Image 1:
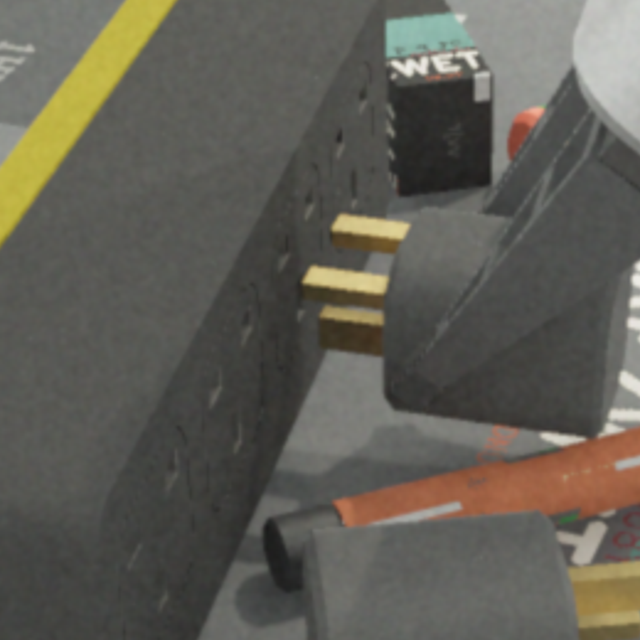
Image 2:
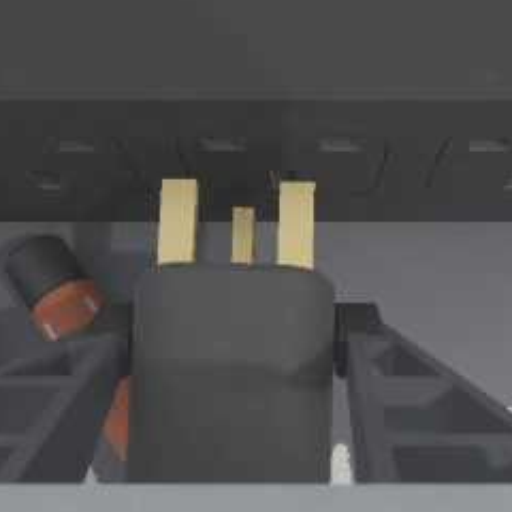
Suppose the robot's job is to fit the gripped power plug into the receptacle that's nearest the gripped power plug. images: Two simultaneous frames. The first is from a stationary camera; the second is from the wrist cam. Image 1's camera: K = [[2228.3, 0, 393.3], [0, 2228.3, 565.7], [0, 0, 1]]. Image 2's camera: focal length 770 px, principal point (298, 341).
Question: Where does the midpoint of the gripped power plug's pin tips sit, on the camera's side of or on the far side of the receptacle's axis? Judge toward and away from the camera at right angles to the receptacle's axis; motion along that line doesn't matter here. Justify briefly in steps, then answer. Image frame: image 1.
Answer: Image 1: tip at (320, 296), receptacle at (298, 267)
Image 2: tip at (242, 199), receptacle at (283, 165)
Let g be the gap along the axis, d the offset away from image 1's camera, and s the offset downward in image 1
s ≈ 5.6 mm
In image 1 it looks 5.0 mm out along the axis: 0.97 g + 0.23 d = 5.0
In image 2 it looks -8.1 mm across the axis (right is positive): 0.87 d - 0.5 s = -8.1
Solving: g = 6.6 mm, d = -6.1 mm
So: camera's side
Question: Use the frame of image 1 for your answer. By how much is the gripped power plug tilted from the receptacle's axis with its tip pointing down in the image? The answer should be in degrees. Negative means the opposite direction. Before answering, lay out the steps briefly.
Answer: Tip at (320, 296)
50 mm back along its center line: (558, 329)
If it were straight, that would be at (559, 320)
The difference has a component of 9.1 px down in the image
At about 4.96 px/mm, that's 9.1 / 4.96 = 1.8 mm
Its back end leans asin(1.8 / 50) = 2° that way, so its tip points up in the image
So: -2
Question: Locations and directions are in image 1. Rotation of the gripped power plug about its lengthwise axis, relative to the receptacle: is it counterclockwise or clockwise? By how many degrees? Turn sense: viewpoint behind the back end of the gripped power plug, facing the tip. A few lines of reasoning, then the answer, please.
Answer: Across its tip, its midline runs from (319, 247) to (320, 343)
Matched to the receptacle, that would run from (319, 247) to (320, 343)
So it's rolled about 0°
So: 0°
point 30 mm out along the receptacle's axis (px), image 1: (438, 280)
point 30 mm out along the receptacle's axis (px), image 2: (282, 311)
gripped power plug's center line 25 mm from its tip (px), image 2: (237, 321)
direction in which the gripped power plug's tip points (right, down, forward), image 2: [0.03, -0.99, 0.16]
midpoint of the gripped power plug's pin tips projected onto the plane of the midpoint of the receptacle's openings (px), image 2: (243, 168)
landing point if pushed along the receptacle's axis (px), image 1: (289, 293)
